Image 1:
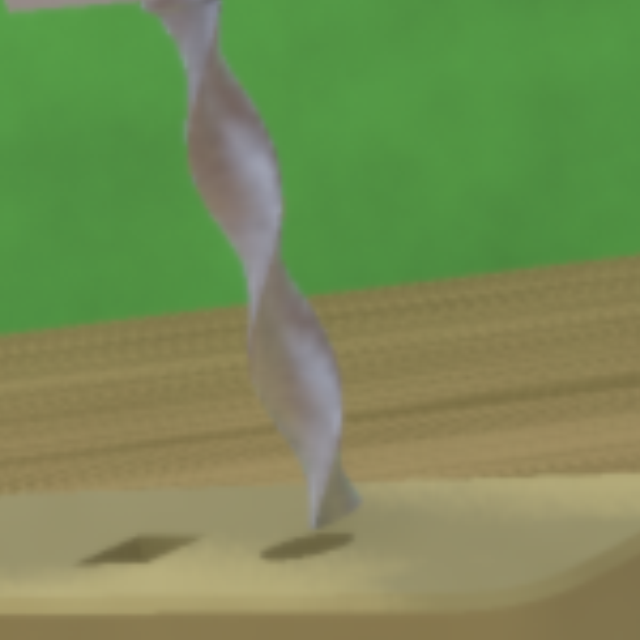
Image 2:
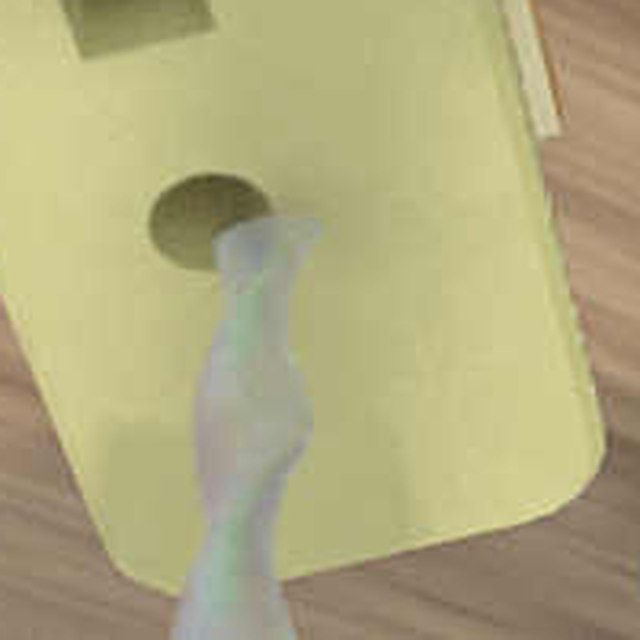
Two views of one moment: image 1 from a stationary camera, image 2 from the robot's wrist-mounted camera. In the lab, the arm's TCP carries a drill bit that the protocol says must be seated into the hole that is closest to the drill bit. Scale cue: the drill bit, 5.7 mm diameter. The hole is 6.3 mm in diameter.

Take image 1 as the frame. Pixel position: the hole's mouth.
[307, 546]

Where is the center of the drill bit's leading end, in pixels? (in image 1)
[336, 513]

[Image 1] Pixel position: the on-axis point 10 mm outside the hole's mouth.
[276, 397]

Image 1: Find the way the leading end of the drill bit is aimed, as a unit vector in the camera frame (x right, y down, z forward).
[0.28, 0.94, 0.21]

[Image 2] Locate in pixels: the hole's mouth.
[211, 222]

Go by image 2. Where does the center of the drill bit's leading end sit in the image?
[268, 236]

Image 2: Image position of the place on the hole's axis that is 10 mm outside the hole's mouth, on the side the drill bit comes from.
[217, 361]

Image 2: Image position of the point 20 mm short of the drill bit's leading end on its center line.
[245, 543]

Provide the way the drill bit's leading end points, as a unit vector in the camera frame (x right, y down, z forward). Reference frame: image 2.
[0.00, -0.50, 0.86]

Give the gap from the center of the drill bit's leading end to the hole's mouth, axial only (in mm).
1.4 mm

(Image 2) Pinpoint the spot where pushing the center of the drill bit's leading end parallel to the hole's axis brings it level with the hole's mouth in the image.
[267, 218]

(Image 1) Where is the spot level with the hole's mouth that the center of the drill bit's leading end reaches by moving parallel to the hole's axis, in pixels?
[340, 533]

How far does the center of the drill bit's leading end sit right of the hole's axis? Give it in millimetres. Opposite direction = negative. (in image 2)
2.8

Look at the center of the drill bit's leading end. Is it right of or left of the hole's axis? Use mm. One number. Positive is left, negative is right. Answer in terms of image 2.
-2.8
